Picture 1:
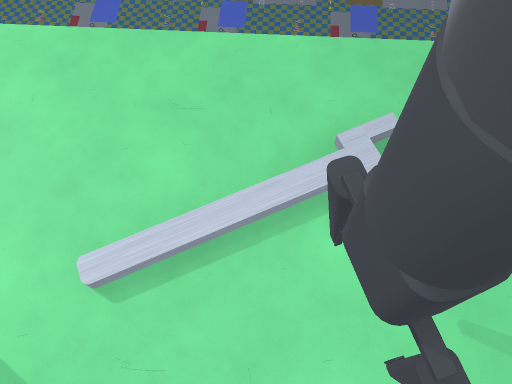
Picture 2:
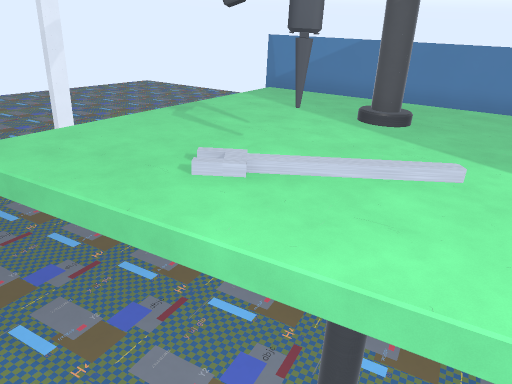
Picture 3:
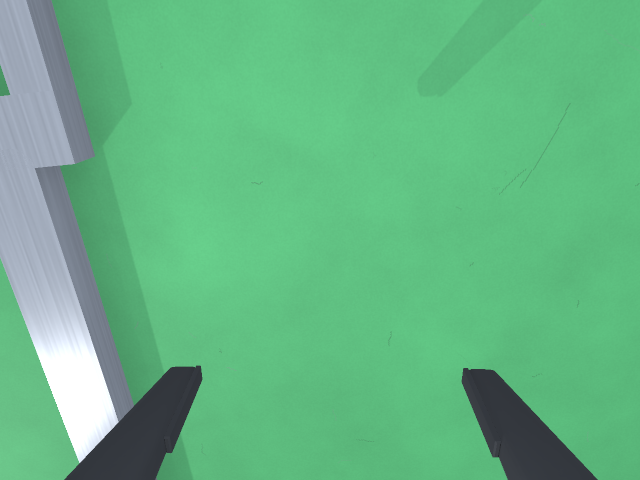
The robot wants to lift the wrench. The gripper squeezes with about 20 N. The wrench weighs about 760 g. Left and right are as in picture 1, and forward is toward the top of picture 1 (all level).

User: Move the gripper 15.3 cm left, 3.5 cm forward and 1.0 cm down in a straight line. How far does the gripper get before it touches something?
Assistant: All the way
